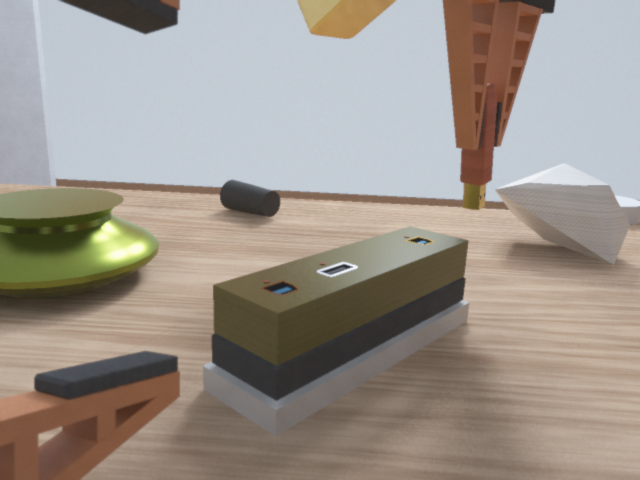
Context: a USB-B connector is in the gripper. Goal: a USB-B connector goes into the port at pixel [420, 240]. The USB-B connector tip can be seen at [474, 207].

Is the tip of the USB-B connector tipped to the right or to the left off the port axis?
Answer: right
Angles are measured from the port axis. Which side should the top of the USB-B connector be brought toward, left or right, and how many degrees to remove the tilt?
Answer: Right, 3.9°
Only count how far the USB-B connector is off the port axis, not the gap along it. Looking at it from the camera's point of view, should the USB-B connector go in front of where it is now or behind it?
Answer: front
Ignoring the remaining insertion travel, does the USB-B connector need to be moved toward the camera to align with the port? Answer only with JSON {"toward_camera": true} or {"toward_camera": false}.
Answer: {"toward_camera": true}
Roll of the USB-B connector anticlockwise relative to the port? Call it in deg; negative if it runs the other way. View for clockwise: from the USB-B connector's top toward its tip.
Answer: 0.0
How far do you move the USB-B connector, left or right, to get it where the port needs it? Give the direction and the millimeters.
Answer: 20.2 mm left
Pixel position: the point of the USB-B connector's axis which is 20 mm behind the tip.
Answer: [476, 163]
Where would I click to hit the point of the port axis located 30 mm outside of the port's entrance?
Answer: [428, 164]
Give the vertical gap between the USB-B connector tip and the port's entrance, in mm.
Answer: 7.1 mm
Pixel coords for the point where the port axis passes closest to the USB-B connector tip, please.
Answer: [422, 223]
